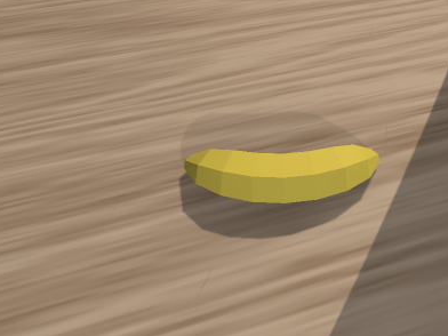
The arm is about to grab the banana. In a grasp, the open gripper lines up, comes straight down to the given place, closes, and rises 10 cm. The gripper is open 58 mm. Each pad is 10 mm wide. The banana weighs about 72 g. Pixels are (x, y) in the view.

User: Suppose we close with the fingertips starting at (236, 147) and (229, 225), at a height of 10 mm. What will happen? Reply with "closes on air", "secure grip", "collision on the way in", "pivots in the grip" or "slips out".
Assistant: secure grip
